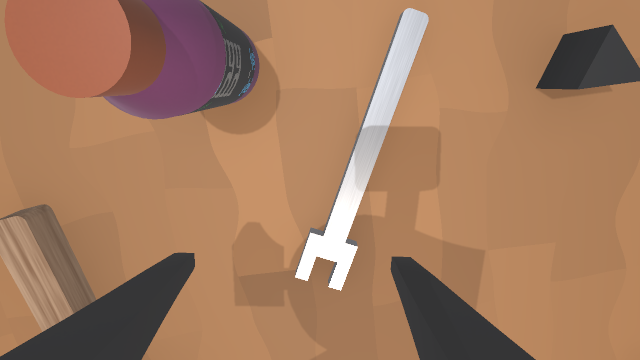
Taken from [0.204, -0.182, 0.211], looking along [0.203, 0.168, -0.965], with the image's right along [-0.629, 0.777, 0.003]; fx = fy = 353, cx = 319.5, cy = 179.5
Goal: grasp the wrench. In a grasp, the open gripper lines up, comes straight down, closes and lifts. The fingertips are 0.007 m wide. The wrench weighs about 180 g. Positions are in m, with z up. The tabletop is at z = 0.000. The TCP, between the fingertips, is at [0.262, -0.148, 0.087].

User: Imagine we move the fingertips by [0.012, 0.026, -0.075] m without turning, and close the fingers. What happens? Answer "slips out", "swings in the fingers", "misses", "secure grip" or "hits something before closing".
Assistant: misses

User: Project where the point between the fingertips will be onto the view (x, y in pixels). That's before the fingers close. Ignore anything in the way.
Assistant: [323, 238]
